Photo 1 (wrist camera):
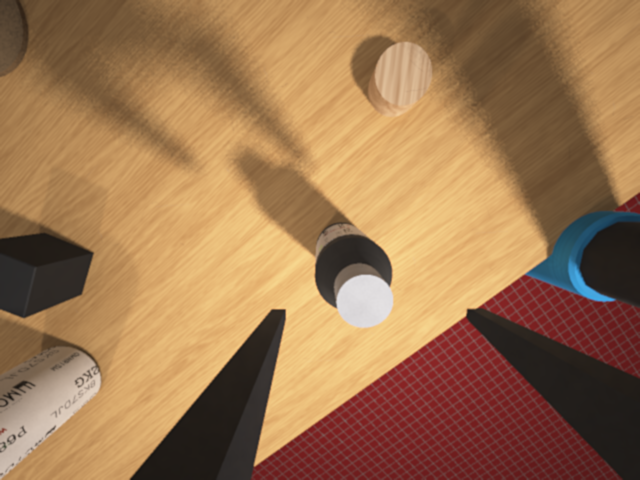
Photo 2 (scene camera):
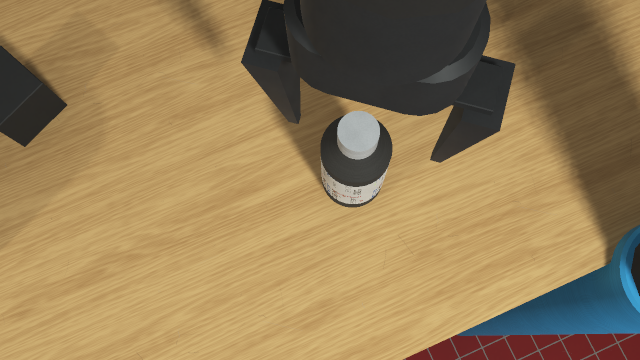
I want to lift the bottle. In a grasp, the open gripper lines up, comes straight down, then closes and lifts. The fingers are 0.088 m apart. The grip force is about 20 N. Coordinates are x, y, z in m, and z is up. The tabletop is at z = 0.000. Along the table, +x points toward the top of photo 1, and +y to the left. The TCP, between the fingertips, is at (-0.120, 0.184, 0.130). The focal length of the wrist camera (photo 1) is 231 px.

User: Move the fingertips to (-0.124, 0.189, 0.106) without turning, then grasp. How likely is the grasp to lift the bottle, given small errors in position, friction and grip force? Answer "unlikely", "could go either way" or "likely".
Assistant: could go either way

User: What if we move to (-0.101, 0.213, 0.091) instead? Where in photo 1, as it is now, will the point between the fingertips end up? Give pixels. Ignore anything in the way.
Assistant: (317, 255)

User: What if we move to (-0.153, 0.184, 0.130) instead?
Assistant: (373, 373)

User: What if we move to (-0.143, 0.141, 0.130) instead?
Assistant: (460, 355)

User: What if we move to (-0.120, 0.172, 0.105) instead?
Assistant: (386, 292)

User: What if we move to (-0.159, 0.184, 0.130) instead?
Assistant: (372, 382)

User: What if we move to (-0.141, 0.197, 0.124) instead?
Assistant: (346, 344)

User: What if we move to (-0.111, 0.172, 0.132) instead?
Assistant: (404, 298)

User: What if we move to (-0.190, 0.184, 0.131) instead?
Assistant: (371, 435)
